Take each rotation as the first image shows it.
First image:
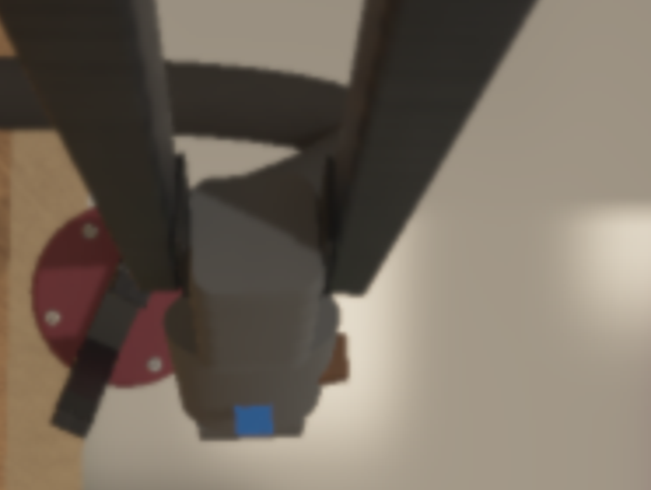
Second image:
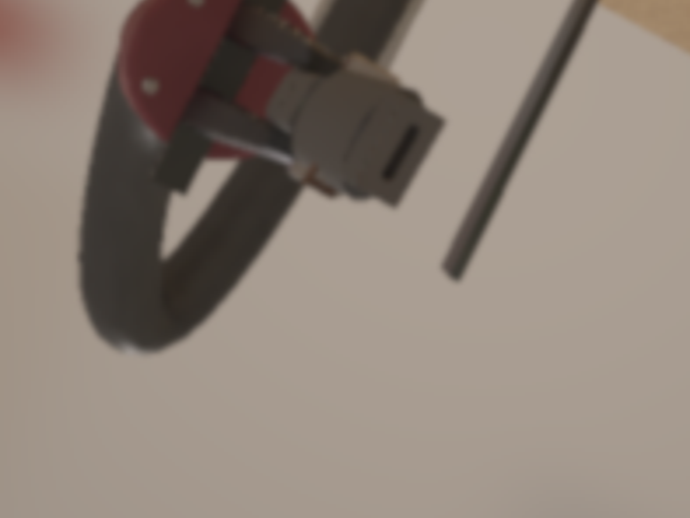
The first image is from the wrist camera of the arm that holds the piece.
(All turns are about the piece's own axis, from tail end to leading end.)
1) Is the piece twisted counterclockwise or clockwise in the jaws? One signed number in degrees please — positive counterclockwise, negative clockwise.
4

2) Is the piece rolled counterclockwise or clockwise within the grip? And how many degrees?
Counterclockwise, 4°
